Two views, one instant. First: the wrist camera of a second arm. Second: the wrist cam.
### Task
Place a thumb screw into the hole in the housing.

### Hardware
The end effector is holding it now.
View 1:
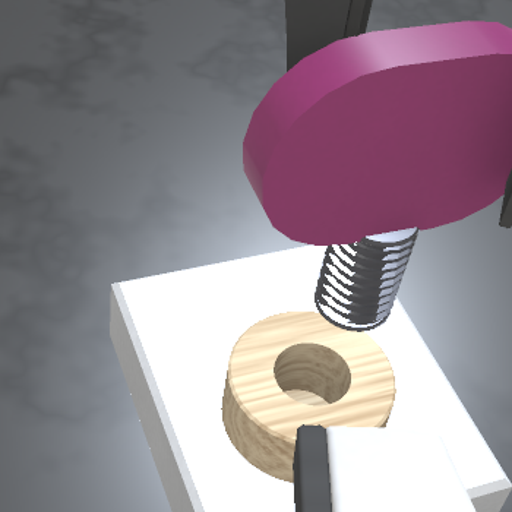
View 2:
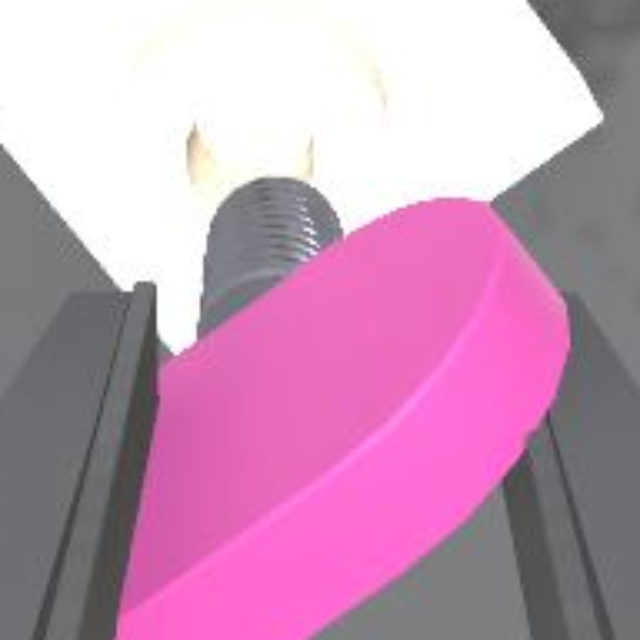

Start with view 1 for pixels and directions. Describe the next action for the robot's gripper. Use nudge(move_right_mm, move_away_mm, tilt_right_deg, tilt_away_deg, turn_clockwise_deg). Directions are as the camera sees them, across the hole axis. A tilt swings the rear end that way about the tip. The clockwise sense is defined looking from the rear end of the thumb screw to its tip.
nudge(-2.6, 0.2, -1, 0, 0)
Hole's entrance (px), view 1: (312, 373)
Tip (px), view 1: (351, 303)
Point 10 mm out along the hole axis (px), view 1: (324, 326)
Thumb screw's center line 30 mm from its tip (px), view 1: (410, 116)
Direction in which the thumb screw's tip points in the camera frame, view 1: [-0.11, 0.70, 0.71]
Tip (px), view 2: (275, 238)
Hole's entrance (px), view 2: (250, 157)
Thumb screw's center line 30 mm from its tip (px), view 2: (272, 476)
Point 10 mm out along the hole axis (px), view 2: (243, 205)
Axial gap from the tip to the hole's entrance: 15.7 mm
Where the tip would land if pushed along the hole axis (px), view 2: (281, 158)
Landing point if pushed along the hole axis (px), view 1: (330, 379)
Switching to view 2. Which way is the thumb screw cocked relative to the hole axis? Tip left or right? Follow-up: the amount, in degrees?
Left, 1°
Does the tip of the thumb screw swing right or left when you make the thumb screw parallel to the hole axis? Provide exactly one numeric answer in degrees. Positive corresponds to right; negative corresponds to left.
1
